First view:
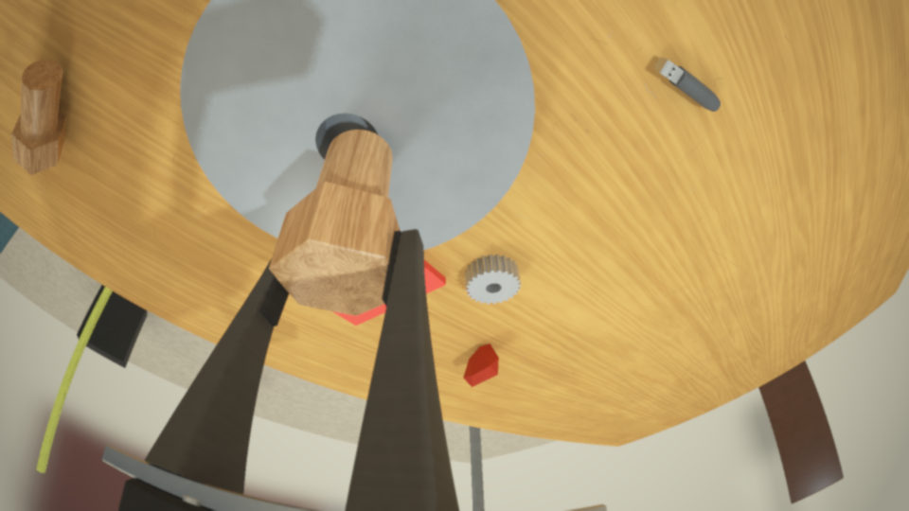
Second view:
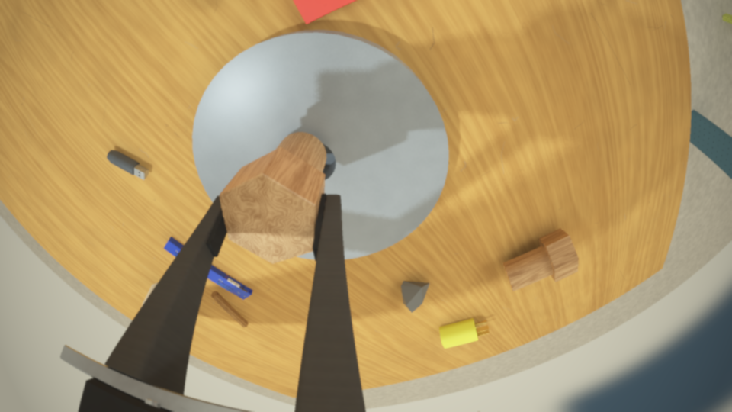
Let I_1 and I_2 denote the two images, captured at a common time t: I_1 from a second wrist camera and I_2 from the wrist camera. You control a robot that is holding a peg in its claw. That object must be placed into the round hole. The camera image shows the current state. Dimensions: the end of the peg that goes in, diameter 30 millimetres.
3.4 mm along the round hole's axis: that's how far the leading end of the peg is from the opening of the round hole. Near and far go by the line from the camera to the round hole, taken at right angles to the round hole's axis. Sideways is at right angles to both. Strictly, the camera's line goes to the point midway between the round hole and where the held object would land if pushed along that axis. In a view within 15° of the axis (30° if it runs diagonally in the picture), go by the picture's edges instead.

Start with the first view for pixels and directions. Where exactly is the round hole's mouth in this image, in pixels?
(347, 143)
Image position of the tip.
(360, 157)
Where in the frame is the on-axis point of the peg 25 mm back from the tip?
(351, 194)
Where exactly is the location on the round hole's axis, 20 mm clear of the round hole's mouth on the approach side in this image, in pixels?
(337, 167)
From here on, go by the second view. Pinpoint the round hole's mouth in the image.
(311, 162)
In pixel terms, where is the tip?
(301, 155)
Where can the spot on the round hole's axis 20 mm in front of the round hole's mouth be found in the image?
(305, 180)
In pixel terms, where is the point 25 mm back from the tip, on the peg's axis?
(291, 174)
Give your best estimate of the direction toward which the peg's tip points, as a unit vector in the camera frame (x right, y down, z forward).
[0.02, -0.55, 0.83]
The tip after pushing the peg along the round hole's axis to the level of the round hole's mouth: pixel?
(303, 152)
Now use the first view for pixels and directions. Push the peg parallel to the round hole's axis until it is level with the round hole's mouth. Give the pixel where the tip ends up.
(361, 153)
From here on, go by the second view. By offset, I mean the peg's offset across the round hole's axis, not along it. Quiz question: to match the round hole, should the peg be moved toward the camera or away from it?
Away from it
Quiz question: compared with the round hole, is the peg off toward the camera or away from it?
Toward it
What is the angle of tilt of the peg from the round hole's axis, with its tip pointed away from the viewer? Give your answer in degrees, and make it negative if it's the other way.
5
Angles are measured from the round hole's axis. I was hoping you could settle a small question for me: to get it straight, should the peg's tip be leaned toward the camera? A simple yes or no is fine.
Yes
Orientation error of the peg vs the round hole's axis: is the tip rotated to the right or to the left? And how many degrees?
3° right
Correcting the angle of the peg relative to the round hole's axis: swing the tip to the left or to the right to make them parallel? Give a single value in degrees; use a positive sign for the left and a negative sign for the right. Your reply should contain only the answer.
3
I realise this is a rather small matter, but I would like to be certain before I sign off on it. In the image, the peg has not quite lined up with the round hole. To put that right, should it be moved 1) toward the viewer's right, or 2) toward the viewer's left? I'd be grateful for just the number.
1
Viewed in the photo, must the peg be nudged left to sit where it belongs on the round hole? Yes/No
No
